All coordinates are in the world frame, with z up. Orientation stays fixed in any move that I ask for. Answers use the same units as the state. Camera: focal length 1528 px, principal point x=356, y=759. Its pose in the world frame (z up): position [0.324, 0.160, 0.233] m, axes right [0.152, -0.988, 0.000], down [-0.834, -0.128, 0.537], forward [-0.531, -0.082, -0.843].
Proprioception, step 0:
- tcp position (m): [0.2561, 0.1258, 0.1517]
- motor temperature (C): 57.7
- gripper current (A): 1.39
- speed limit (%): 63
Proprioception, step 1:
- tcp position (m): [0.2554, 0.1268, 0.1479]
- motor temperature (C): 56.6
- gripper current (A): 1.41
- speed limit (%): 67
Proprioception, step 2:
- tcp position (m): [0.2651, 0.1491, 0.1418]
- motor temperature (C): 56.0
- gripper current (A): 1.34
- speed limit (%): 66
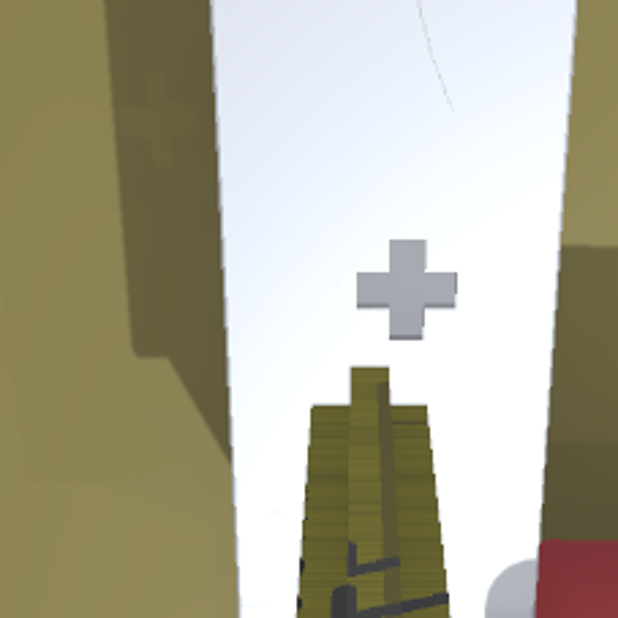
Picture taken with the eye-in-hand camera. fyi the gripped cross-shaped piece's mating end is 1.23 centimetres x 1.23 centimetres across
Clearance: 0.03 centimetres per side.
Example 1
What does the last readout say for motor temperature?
56.0 C

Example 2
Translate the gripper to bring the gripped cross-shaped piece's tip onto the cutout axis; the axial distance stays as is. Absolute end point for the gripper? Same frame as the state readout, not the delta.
[0.2686, 0.1444, 0.1418]
